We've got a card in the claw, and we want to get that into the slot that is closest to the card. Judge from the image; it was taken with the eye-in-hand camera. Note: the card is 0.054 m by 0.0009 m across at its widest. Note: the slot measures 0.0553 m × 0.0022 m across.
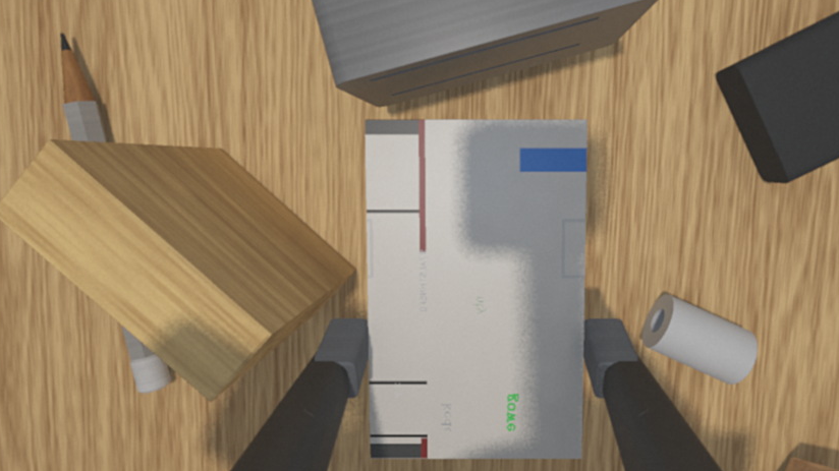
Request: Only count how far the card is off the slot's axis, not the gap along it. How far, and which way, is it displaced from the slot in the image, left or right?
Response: 5.6 mm left
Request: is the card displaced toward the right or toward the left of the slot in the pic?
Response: toward the left
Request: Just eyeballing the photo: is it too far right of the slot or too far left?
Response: It's too far left.
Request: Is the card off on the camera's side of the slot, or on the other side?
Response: the other side
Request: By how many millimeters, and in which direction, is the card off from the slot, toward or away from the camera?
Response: 3.0 mm away from the camera
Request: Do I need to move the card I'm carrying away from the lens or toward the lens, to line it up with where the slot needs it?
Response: I need to move it toward the lens.
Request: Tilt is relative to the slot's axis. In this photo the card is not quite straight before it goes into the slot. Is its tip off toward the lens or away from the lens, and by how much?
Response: Away from the lens, 2°
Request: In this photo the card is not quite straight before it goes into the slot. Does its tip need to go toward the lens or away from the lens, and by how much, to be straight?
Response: Toward the lens, 2°
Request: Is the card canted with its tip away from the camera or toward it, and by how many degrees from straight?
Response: Tip away from the camera, 2°
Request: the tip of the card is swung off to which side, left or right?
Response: right
